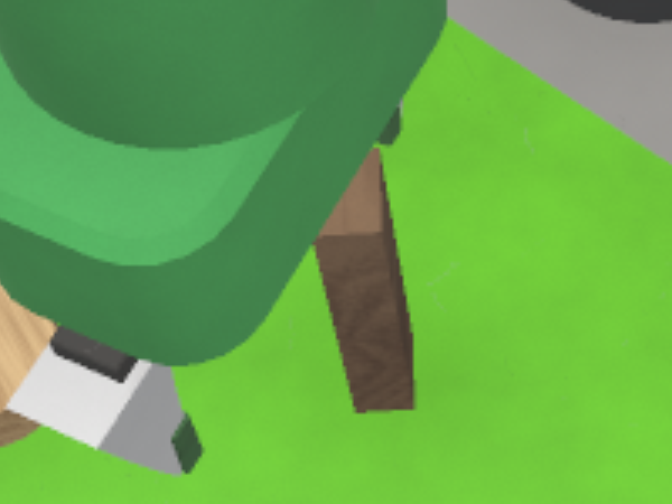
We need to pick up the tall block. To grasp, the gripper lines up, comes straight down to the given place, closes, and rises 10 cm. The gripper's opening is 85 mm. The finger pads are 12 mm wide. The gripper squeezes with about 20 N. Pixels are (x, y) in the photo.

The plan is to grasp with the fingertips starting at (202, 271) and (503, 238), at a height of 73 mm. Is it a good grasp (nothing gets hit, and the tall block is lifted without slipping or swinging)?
Yes
